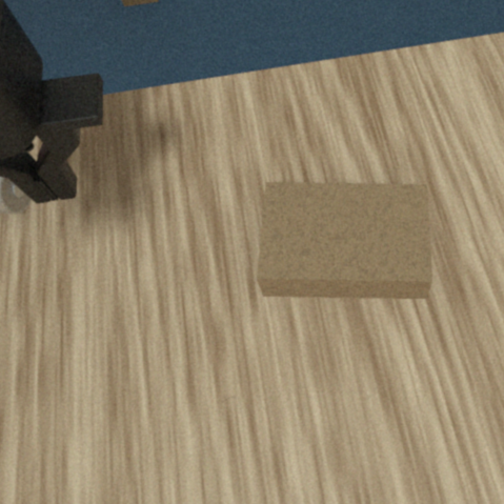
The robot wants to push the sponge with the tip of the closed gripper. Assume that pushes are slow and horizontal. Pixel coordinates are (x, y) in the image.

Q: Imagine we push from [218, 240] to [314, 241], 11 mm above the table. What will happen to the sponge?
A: It slides along with almost no turn.
